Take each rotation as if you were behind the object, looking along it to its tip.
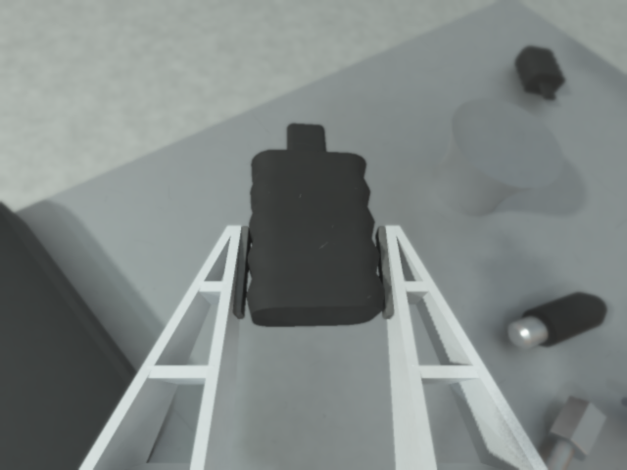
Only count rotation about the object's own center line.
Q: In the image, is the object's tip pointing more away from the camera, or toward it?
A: away

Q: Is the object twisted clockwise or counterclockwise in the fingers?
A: clockwise

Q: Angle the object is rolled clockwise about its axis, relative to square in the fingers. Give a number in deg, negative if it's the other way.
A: +7
